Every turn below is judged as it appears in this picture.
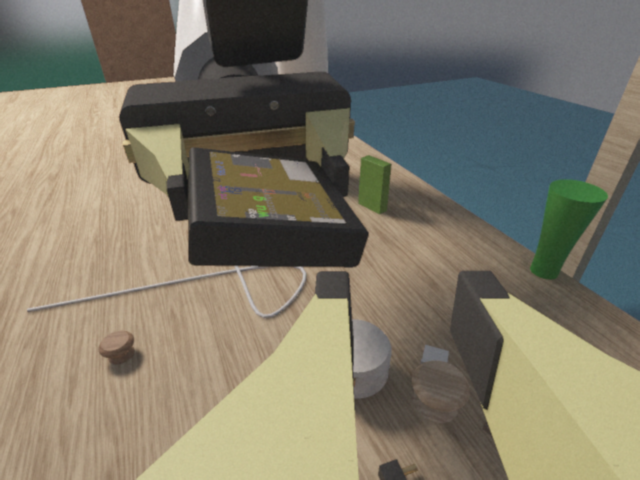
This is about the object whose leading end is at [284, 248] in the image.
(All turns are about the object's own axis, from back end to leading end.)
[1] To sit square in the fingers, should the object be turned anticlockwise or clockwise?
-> Anticlockwise
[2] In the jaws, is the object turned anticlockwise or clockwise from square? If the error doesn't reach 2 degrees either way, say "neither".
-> Clockwise
